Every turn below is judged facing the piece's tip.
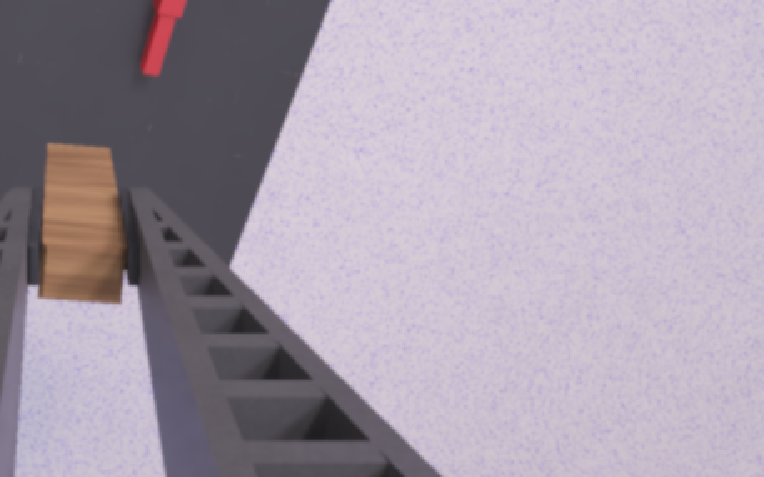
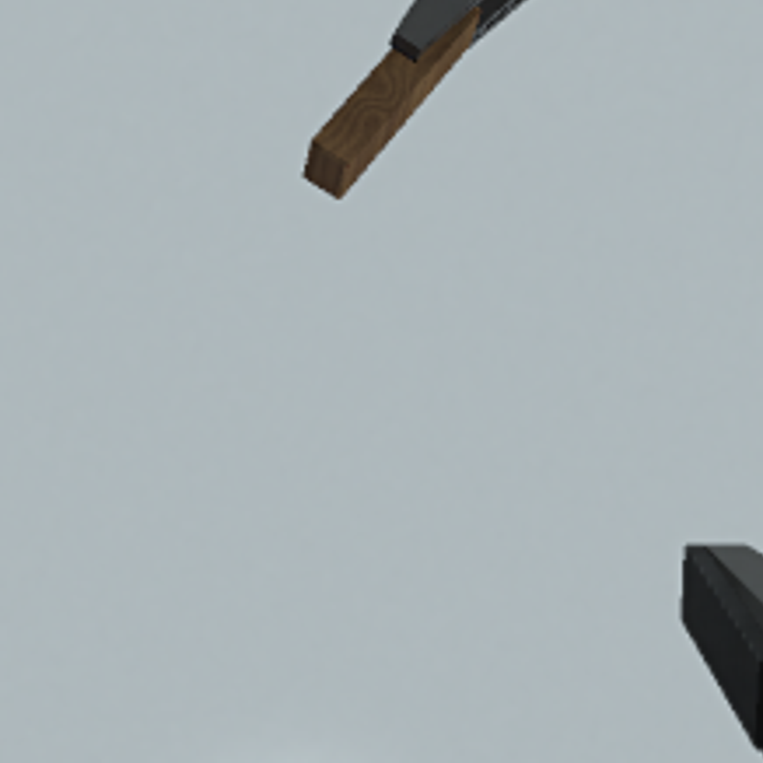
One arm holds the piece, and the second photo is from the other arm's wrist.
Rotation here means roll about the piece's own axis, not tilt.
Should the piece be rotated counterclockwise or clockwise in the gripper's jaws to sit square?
Clockwise
